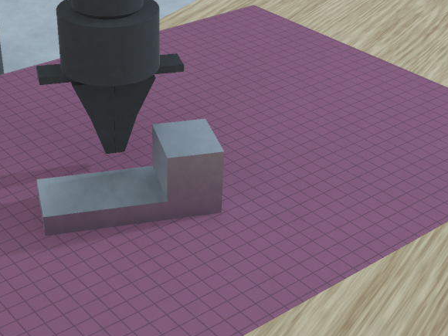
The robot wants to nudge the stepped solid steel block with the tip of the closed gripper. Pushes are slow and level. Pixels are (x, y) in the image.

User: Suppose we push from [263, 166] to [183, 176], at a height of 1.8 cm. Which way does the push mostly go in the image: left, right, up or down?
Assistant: left

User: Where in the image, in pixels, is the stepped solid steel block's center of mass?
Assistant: [152, 180]

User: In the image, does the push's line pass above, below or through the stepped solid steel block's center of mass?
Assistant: Through it

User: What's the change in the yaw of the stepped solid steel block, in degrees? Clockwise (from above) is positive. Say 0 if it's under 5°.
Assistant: 0
